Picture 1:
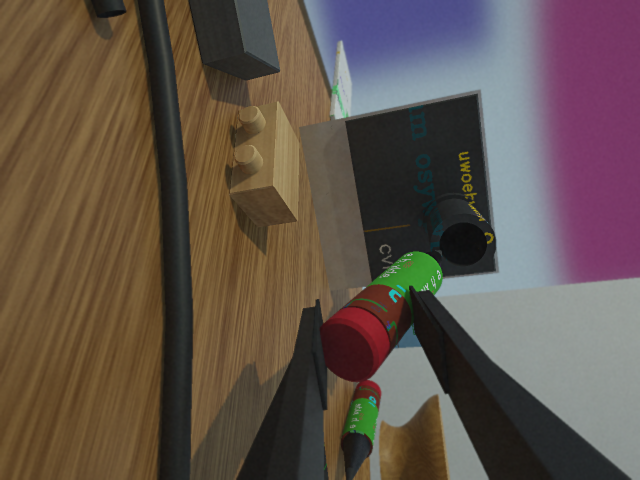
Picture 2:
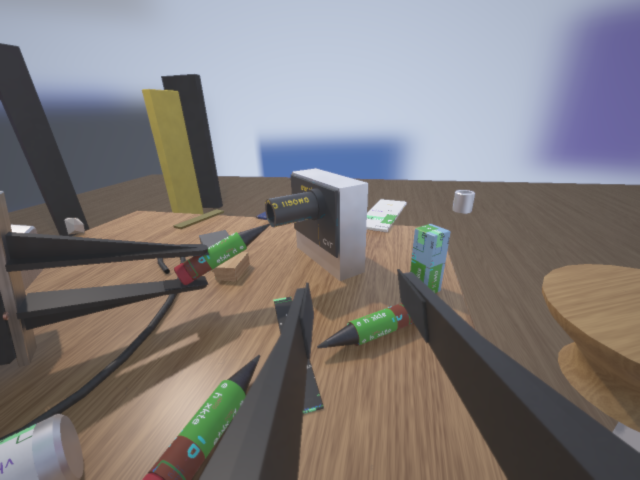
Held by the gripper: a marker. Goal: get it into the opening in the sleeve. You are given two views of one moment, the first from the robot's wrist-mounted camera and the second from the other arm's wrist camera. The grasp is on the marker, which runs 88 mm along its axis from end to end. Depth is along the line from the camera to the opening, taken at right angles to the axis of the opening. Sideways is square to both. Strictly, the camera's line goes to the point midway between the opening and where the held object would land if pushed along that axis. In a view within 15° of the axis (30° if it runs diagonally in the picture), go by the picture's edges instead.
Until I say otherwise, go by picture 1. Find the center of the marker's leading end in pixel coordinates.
[439, 252]
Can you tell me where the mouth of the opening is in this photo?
[462, 244]
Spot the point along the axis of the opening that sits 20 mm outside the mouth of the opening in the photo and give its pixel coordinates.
[469, 257]
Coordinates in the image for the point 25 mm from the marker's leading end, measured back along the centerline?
[421, 271]
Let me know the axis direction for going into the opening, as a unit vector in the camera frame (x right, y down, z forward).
[0.21, -0.24, 0.95]
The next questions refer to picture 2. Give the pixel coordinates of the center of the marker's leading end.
[269, 224]
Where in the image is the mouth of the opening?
[270, 213]
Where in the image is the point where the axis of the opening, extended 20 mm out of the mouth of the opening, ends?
[249, 217]
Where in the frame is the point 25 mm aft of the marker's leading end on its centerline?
[245, 238]
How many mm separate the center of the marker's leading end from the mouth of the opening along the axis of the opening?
2.5 mm
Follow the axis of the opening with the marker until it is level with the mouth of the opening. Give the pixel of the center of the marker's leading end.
[271, 223]
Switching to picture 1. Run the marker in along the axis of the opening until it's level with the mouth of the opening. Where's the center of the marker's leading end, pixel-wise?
[439, 250]
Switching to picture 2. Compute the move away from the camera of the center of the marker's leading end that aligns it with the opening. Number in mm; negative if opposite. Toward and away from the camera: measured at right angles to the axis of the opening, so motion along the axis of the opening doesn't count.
-2.2
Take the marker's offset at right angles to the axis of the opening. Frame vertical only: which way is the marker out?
Toward the bottom
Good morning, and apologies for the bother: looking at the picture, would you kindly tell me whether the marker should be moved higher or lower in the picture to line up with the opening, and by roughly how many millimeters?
Higher, by 9.6 mm
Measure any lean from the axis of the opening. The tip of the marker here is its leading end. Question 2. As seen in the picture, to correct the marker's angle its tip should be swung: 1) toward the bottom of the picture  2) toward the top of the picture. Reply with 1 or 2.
1
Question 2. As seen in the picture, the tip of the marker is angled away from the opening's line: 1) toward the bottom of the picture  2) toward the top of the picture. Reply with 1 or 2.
2
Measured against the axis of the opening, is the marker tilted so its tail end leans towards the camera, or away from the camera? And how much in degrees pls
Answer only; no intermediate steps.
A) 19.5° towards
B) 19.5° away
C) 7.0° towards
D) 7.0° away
D
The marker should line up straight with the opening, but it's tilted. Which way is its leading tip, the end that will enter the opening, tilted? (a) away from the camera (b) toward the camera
b
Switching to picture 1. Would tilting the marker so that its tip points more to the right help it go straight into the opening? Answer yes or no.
no
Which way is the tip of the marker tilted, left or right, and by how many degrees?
Right, 18.5 degrees
